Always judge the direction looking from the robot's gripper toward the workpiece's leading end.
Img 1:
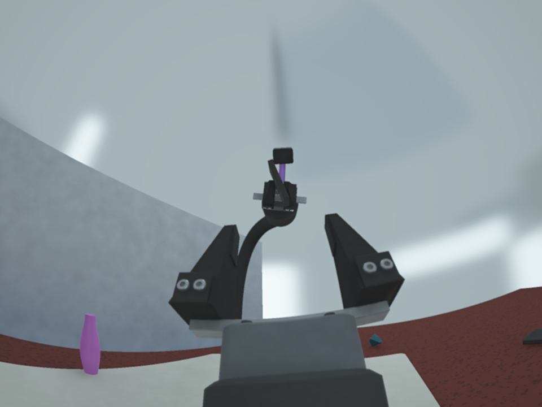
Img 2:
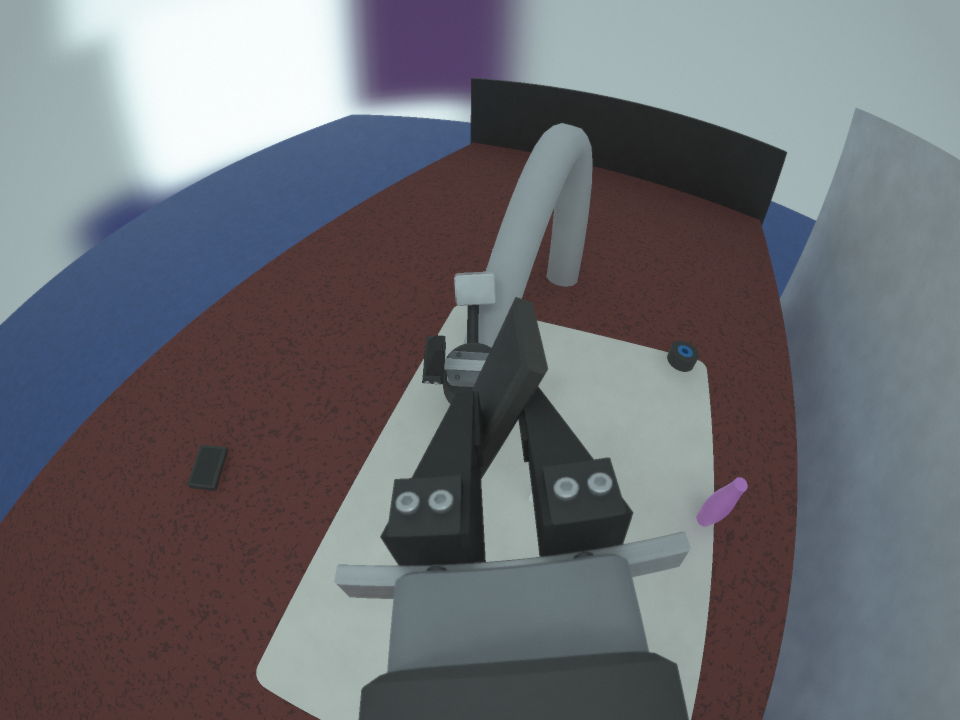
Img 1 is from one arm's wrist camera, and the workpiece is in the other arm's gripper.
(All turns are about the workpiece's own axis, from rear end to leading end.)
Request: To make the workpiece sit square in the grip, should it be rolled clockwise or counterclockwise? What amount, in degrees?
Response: counterclockwise, 27°
